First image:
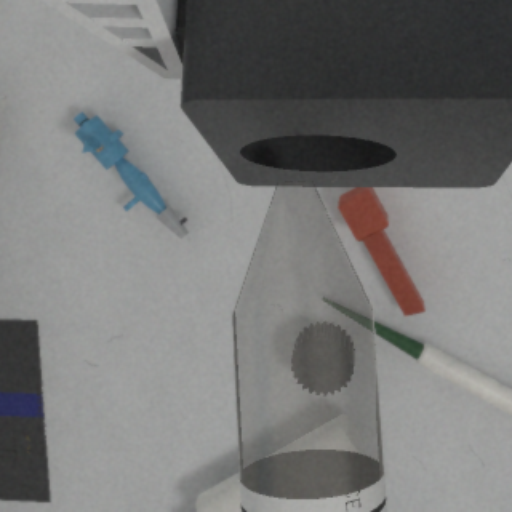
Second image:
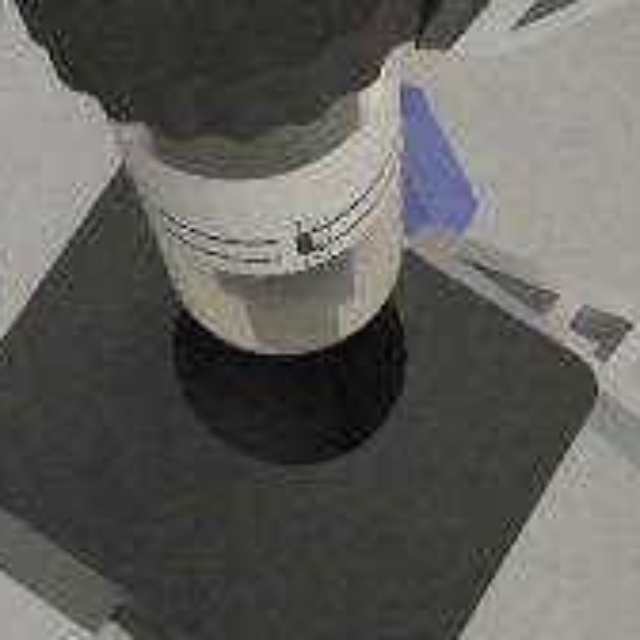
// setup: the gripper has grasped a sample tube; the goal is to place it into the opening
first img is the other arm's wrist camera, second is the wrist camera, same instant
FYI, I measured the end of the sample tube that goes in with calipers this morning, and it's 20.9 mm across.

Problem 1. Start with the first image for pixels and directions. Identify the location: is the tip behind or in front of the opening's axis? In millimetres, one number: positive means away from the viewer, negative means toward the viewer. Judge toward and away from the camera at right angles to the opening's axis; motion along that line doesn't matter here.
2.4

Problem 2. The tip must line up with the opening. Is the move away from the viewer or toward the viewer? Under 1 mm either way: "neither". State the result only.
toward

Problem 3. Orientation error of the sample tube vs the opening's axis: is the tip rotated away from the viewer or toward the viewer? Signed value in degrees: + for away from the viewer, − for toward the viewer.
-11

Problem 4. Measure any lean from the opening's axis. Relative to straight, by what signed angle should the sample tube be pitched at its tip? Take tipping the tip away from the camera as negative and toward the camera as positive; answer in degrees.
-11°

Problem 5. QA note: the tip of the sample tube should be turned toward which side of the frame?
Right

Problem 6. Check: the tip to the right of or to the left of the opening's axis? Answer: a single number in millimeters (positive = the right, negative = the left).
-3.3

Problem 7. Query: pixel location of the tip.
x=294, y=181

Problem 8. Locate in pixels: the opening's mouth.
x=317, y=155

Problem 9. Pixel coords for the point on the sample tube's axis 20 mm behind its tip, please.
x=302, y=317

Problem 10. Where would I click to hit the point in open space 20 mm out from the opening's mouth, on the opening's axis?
x=315, y=293

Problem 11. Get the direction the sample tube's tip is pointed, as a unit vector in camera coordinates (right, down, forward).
[-0.06, -1.00, 0.08]

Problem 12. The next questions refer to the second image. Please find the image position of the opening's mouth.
x=289, y=349

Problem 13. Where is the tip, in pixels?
x=294, y=300

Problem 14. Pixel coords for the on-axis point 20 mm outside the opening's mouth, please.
x=321, y=301

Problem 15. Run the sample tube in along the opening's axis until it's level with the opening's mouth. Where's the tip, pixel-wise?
x=289, y=308

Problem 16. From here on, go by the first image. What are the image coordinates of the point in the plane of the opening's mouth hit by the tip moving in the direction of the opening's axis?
x=295, y=158

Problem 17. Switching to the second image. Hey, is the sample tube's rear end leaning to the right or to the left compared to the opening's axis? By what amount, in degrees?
11° left

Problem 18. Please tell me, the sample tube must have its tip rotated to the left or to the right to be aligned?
To the left.
